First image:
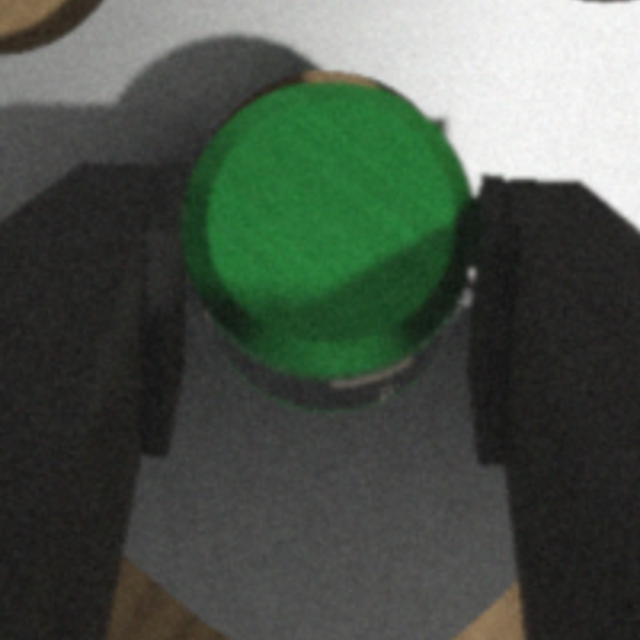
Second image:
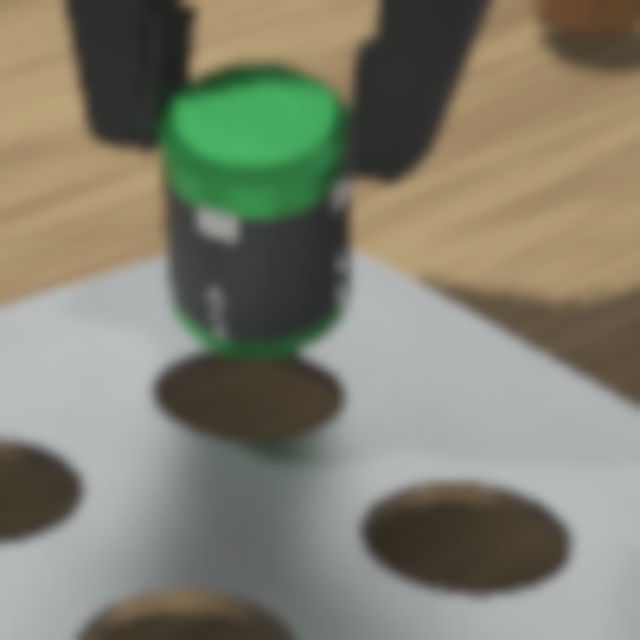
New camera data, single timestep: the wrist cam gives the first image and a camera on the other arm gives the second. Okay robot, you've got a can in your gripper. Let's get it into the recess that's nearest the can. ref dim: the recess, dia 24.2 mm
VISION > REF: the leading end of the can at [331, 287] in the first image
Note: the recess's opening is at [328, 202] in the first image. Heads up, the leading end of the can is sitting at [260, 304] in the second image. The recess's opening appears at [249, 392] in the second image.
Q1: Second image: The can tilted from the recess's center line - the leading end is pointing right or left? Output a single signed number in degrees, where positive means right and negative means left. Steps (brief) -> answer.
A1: Leading end at [260, 304]
30 mm back along its center line: [254, 117]
If it were straight, that would be at [270, 77]
The difference has a component of 14.3 px left
At about 8.67 px/mm, that's 14.3 / 8.67 = 1.6 mm
Its rear end leans asin(1.6 / 30) = 3° that way, so its leading end points right
=> 3
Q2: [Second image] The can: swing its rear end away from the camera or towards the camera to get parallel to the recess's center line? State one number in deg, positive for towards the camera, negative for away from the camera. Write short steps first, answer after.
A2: If it were straight, the can would be seen about 62° from end-on
It's seen about 45° from end-on
Its rear end leans 62 - 45 = 17° towards the camera, so its leading end points away from the camera
=> -17
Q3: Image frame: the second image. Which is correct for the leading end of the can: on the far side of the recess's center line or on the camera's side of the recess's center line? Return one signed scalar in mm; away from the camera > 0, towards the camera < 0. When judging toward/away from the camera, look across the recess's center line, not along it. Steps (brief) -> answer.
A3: Leading end at [260, 304], recess at [249, 392]
Gap along the axis ≈ 8.8 mm
Pushed straight in, it lands at [257, 367]
Its miss has a component of 25.9 px away from the camera
Scale that way ≈ 3.98 px/mm
Offset = 25.9 / 3.98 = 6.5 mm
=> 6.5
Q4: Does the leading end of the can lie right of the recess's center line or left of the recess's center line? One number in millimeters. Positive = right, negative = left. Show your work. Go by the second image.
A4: Leading end at [260, 304], recess at [249, 392]
Gap along the axis ≈ 8.8 mm
Pushed straight in, it lands at [257, 367]
Its miss has a component of 6.8 px right
Scale that way ≈ 8.08 px/mm
Offset = 6.8 / 8.08 = 0.8 mm
=> 0.8
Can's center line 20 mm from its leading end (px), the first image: [331, 246]
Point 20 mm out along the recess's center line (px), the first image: [327, 226]
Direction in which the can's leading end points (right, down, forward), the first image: [-0.04, 0.27, 0.96]
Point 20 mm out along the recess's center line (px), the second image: [255, 246]
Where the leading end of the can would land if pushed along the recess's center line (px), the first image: [331, 274]
